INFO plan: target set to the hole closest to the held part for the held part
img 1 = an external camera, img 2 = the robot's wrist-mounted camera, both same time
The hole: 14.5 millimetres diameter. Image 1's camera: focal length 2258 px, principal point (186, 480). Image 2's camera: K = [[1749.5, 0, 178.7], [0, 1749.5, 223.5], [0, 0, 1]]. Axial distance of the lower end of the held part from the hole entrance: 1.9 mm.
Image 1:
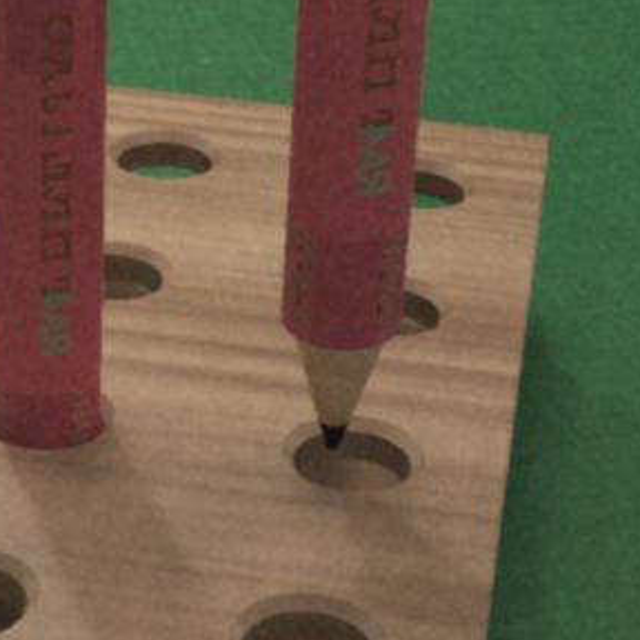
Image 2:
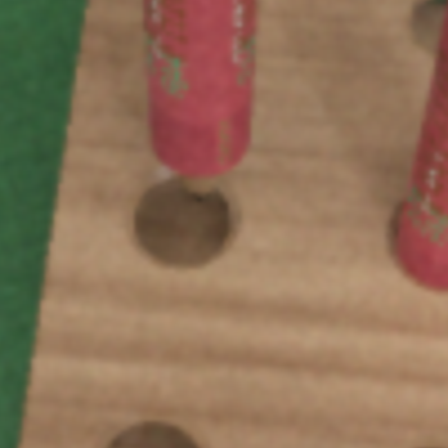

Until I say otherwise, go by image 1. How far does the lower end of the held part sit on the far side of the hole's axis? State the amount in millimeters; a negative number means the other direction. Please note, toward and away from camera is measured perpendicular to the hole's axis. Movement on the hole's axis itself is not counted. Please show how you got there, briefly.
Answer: Image 1: bottom at (332, 447), hole at (352, 452)
Image 2: bottom at (199, 197), hole at (182, 216)
Let g be the gap along the axis, d the offset away from image 1's camera, and s the offset to the right in image 1
s ≈ -2.6 mm
In image 1 it looks 0.4 mm out along the axis: 0.84 g + 0.54 d = 0.4
In image 2 it looks 2.7 mm out along the axis: 0.44 g - 0.9 d + 0.06 s = 2.7
Solving: g = 1.9 mm, d = -2.2 mm
Answer: -2.2

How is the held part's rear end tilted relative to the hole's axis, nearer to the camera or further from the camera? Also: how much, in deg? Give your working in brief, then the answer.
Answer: Bottom at (332, 447)
50 mm back along its center line: (358, 66)
If it were straight, that would be at (364, 59)
The difference has a component of 7.2 px nearer to the camera
At about 3.62 px/mm, that's 7.2 / 3.62 = 2.0 mm
Its rear end leans asin(2.0 / 50) = 2° that way, so its bottom points further from the camera
Answer: 2° nearer
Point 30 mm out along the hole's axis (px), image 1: (372, 232)
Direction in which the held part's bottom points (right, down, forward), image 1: [-0.02, 0.81, 0.58]
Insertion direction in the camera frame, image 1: [-0.04, 0.83, 0.55]
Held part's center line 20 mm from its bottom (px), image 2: (200, 126)
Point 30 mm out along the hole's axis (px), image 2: (177, 116)
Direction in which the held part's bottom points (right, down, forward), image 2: [0.01, 0.47, 0.88]
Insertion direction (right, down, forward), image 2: [0.02, 0.43, 0.90]
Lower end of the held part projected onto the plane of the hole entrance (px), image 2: (200, 202)
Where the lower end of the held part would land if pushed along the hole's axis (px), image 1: (330, 460)

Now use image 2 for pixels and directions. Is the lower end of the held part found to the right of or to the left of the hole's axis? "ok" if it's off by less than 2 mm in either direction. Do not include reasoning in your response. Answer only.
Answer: Right

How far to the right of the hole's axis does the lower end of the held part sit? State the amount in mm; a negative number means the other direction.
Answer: +2.7
